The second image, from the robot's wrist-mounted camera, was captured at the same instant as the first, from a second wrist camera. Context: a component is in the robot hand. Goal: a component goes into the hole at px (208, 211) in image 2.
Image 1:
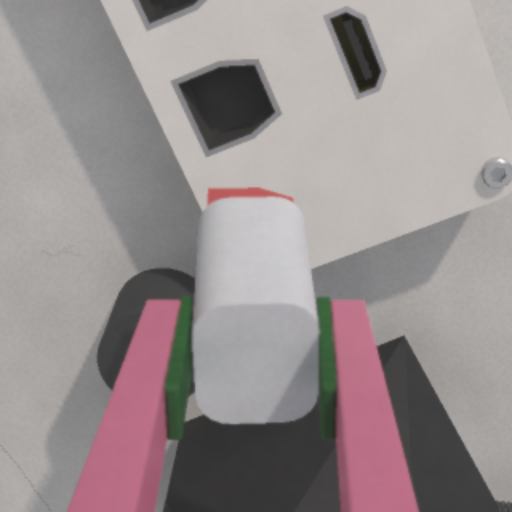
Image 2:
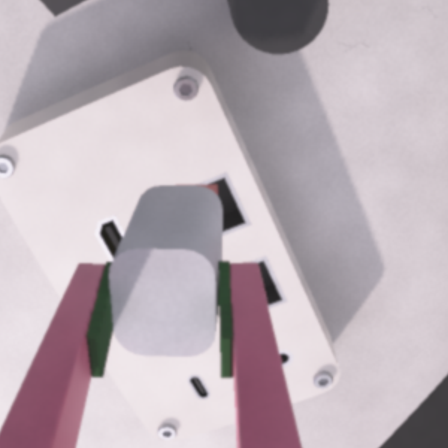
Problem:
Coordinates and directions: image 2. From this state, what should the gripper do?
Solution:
Swing the component's tail end 4° right and 6° farther from the camera, pivoting on its tip. Roll it 23° counterclockwise, as seen from its tail end. Move the component 5.4 mm right and 12.6 mm farther from the camera. Then guide it straight in.
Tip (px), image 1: (251, 222)
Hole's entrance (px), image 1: (229, 103)
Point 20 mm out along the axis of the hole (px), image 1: (220, 136)
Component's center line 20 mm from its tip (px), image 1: (253, 287)
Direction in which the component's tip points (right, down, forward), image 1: [-0.05, -0.48, 0.88]
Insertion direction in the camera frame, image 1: [0.02, -0.39, 0.92]
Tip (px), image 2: (184, 214)
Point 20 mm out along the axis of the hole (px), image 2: (210, 251)
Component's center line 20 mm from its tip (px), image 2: (175, 254)
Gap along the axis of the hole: 26.3 mm
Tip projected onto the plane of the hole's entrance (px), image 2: (186, 164)
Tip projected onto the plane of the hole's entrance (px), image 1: (258, 169)
